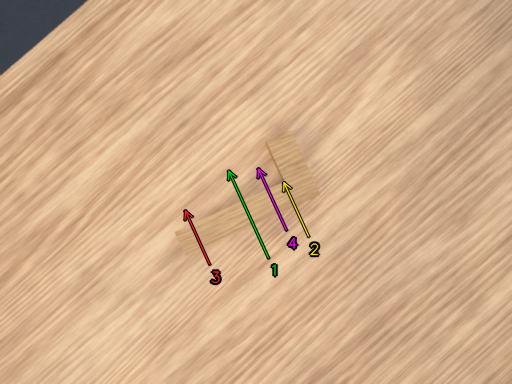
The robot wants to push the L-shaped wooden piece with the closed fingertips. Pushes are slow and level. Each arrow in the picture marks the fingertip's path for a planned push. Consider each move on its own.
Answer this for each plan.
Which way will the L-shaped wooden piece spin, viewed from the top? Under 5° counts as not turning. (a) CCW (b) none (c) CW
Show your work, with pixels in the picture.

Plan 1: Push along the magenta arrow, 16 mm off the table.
Center of mass: [256, 200]
Path: [286, 230] to [258, 169]
Looking along the push, its line passes 16 mm right of the center of mass.
Pushing on the right turns it counterclockwise.
Answer: a

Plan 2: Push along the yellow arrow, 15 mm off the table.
Center of mass: [256, 200]
Path: [308, 236] to [283, 182]
Looking along the push, its line passes 35 mm right of the center of mass.
Pushing on the right turns it counterclockwise.
Answer: a
